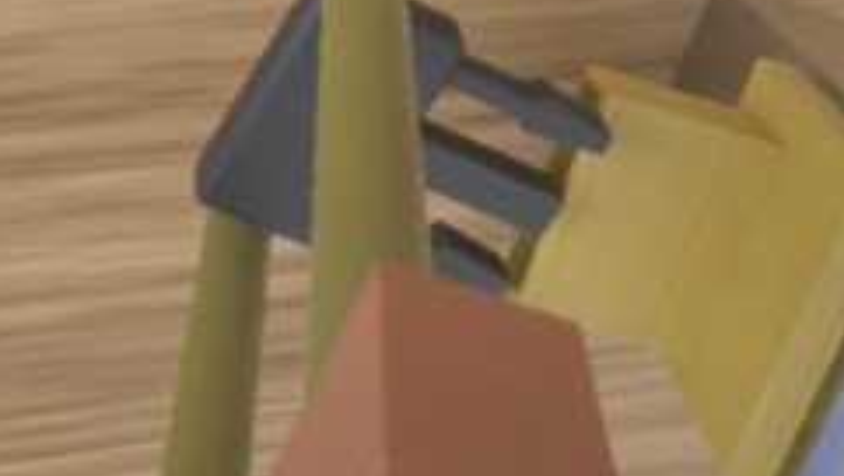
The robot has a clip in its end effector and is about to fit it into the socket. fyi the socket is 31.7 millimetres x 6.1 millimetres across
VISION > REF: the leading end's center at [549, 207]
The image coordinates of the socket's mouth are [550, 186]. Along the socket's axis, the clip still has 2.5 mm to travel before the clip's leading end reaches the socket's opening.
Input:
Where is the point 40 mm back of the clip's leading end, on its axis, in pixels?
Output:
[284, 91]
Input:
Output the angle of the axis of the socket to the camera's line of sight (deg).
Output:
65°
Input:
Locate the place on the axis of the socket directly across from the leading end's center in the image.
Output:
[534, 182]
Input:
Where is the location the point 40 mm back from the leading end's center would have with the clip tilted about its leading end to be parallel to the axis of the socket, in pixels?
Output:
[262, 126]
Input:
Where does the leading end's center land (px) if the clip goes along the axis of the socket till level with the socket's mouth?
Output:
[566, 212]
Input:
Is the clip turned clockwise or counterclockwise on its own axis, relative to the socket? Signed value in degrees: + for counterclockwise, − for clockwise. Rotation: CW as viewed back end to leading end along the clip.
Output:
-5
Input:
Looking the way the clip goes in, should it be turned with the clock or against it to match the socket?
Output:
Against it
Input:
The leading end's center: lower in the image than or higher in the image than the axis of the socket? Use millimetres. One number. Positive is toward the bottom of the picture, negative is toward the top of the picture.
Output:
2.6
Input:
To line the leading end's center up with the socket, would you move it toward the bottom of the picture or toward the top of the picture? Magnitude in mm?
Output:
up, 2.6 mm
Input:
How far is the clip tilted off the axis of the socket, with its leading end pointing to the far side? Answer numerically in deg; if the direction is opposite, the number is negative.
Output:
7
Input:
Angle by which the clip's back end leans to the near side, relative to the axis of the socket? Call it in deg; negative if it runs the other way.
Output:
7
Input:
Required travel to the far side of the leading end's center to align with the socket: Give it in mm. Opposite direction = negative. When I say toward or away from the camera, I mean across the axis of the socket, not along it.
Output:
6.3
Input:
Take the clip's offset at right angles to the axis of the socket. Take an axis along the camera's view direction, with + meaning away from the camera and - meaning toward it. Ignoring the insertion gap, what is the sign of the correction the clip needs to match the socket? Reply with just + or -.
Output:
+
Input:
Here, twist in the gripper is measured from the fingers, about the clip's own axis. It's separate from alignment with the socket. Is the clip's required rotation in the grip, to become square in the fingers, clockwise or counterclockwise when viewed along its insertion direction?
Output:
Clockwise
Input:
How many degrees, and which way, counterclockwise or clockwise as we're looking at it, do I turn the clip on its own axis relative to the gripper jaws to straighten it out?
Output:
3 degrees clockwise
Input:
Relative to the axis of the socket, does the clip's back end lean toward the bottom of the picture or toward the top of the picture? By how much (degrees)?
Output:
up, 7°
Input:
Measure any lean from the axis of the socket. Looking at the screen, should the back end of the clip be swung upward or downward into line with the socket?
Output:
downward
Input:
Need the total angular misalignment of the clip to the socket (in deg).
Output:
10°
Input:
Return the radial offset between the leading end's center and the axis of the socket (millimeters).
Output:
6.8 mm
